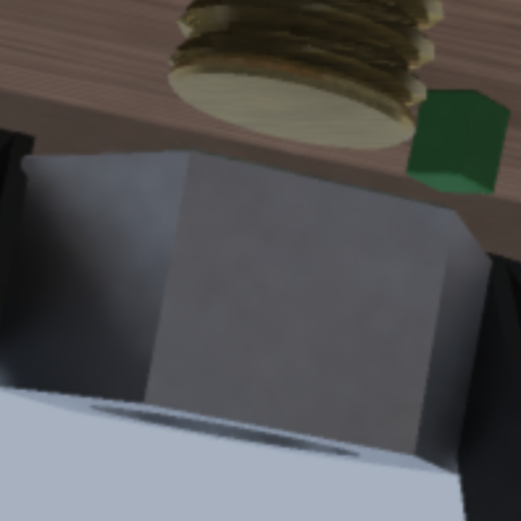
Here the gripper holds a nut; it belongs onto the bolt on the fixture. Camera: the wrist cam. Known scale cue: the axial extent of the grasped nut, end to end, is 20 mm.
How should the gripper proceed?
Tilt the nut's back end 2° left, pivoting on its leading end. Move the nut 1 mm farther from the camera. Then guide it straight on.
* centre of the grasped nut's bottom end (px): (264, 207)
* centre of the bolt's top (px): (289, 112)
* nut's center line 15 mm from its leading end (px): (235, 371)
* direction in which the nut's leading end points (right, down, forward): [0.18, -0.98, 0.13]
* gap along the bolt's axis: 9 mm
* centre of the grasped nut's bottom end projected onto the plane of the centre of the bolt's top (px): (286, 109)
